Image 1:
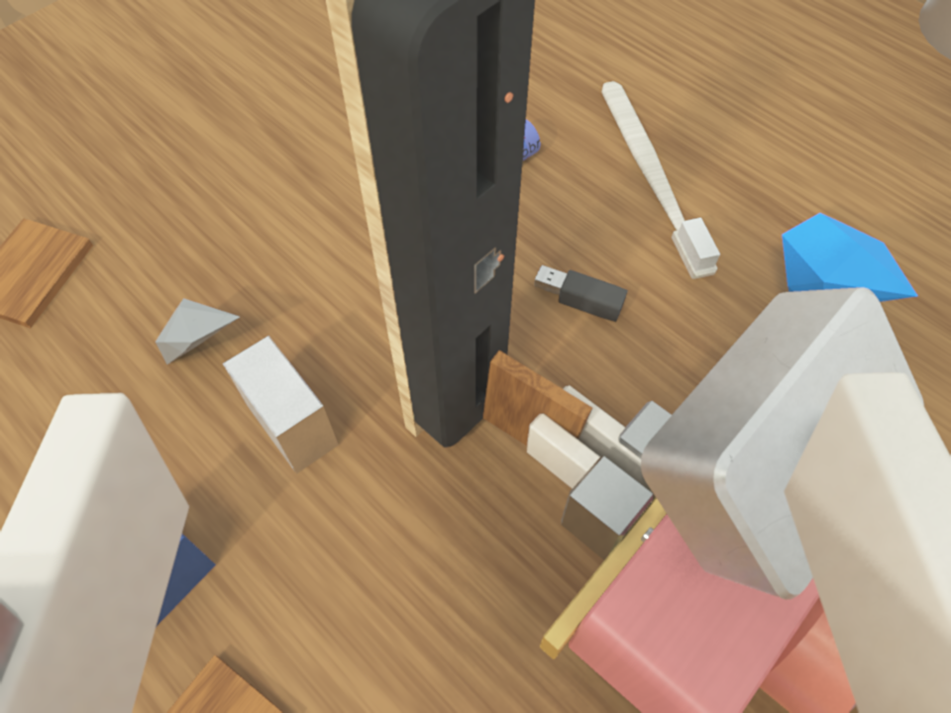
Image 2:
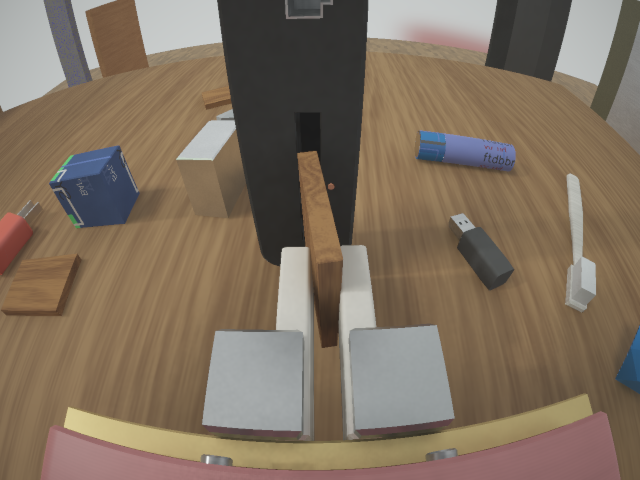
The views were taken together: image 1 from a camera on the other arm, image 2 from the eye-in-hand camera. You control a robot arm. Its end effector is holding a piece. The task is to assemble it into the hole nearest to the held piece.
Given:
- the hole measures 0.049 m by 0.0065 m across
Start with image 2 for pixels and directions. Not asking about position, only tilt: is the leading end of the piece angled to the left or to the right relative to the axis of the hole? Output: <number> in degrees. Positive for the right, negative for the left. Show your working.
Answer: Leading end at (310, 213)
30 mm back along its center line: (326, 297)
If it were straight, that would be at (306, 294)
The difference has a component of 20.1 px to the right
At about 3.92 px/mm, that's 20.1 / 3.92 = 5.1 mm
Its tail end leans asin(5.1 / 30) = 10° that way, so its leading end points to the left
Answer: -10
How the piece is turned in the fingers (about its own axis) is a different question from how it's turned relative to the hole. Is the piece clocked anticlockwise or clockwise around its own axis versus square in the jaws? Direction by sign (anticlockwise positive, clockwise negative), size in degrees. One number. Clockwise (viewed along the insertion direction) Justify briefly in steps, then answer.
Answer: Across its leading end, its midline runs from (302, 214) to (318, 212)
Square in the fingers, that would run from (302, 214) to (318, 212)
So it's rolled about 0°
Answer: 0
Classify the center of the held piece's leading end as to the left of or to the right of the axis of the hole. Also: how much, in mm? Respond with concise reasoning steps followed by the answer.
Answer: Leading end at (310, 213), hole at (310, 186)
Gap along the axis ≈ 3.7 mm
Pushed straight in, it lands at (311, 205)
Its miss has a component of 2.1 px to the right
Scale that way ≈ 3.19 px/mm
Offset = 2.1 / 3.19 = 0.7 mm
Answer: right, 0.7 mm
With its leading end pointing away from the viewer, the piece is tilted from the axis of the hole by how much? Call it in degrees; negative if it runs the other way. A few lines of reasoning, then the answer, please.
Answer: Leading end at (310, 213)
30 mm back along its center line: (326, 297)
If it were straight, that would be at (306, 294)
The difference has a component of 3.2 px away from the viewer
At about 2.09 px/mm, that's 3.2 / 2.09 = 1.5 mm
Its tail end leans asin(1.5 / 30) = 3° that way, so its leading end points toward the viewer
Answer: -3
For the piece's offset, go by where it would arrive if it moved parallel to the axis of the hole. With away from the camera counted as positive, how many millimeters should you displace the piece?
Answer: -7.9 mm
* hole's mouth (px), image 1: (482, 369)
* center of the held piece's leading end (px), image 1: (490, 386)
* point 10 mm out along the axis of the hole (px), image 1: (504, 387)
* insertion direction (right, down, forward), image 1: [-0.73, -0.60, 0.34]
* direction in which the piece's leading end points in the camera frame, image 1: [-0.83, -0.52, 0.21]
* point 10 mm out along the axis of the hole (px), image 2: (308, 207)
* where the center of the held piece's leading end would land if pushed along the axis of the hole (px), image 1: (482, 380)
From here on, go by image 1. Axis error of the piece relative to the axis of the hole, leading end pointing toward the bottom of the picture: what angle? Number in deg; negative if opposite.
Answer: 8
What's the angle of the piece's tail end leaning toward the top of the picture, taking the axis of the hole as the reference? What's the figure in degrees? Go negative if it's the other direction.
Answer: 8
